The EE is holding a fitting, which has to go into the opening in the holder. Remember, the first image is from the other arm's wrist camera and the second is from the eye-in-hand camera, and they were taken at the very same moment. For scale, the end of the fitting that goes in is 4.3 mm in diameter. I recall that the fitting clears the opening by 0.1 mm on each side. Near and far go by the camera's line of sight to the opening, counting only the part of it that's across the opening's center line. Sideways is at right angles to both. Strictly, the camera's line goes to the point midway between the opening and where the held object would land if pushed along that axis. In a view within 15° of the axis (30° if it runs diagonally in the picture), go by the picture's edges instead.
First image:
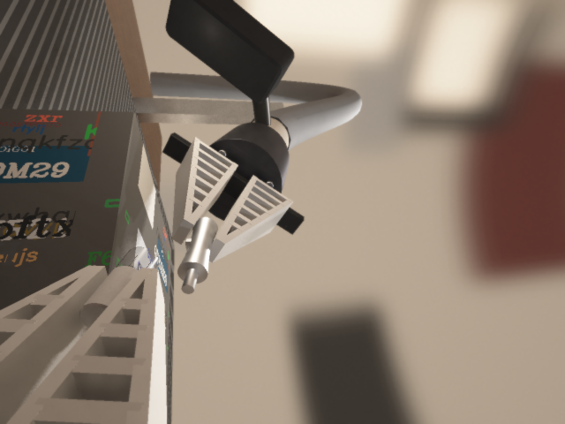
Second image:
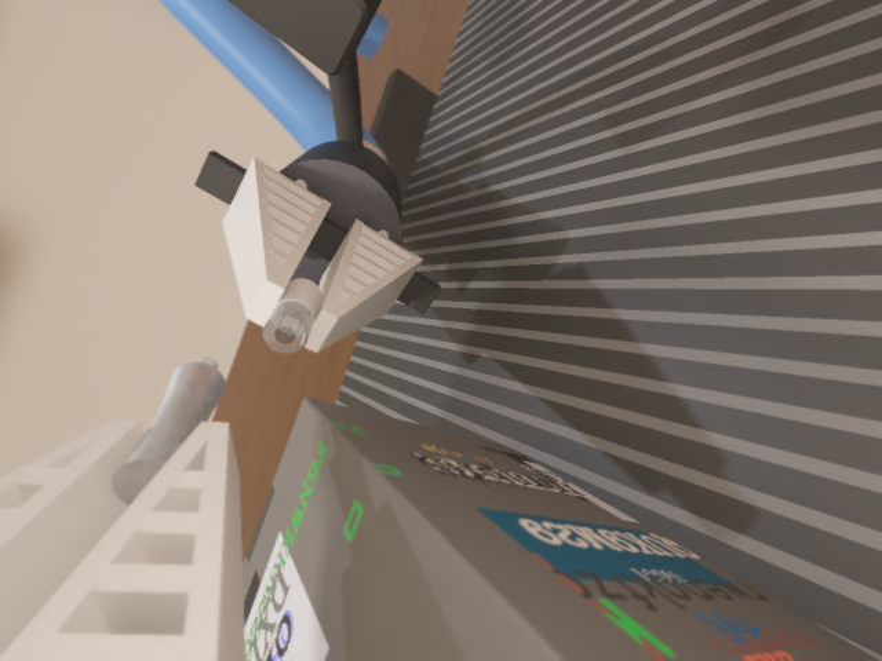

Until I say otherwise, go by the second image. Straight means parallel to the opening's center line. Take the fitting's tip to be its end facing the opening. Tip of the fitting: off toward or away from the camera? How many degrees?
Away, 4°

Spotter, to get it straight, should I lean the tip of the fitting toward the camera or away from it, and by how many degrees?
Toward the camera, 4°

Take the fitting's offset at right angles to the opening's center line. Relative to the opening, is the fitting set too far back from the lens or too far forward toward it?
Too far back from the lens, 13.8 mm.

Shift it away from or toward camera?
Toward

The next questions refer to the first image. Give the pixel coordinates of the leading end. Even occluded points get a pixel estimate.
[187, 289]

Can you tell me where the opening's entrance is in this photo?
[143, 259]

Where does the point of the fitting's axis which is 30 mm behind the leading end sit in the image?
[203, 237]

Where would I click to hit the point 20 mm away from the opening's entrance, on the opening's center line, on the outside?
[167, 226]

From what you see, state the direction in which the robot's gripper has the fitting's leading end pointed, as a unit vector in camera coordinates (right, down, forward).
[0.05, 0.52, -0.85]

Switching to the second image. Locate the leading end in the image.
[208, 364]

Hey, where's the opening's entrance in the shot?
[285, 336]

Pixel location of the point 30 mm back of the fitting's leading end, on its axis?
[165, 454]

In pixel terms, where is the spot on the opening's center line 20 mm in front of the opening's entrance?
[263, 385]

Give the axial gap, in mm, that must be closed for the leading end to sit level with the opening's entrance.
2.6 mm

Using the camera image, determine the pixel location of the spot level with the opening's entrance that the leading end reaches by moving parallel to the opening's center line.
[212, 358]

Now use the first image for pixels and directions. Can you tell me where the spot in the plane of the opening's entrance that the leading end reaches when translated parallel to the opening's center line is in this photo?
[185, 295]

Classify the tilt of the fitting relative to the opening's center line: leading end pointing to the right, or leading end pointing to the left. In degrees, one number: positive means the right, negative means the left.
6

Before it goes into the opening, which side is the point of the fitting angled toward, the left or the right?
It's angled toward the right.
